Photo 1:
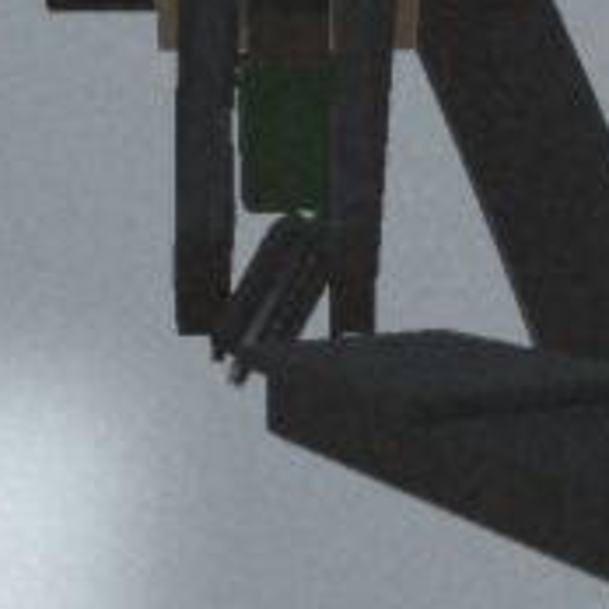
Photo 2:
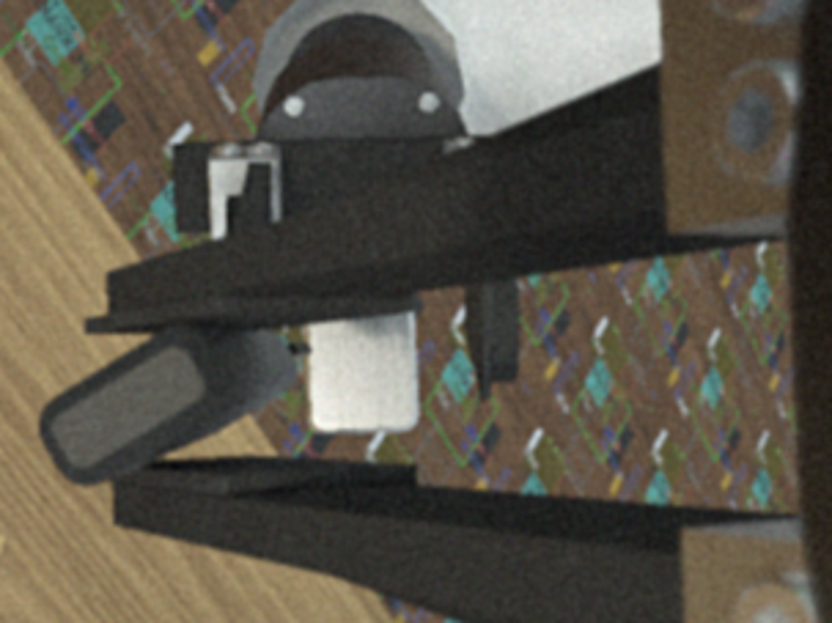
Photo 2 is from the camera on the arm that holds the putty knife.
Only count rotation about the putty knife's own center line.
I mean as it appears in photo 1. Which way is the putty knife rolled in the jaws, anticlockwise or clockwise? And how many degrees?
29° clockwise
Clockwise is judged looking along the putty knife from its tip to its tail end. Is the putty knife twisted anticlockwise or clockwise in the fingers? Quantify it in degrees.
29° clockwise
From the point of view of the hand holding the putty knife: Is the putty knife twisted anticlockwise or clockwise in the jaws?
Anticlockwise
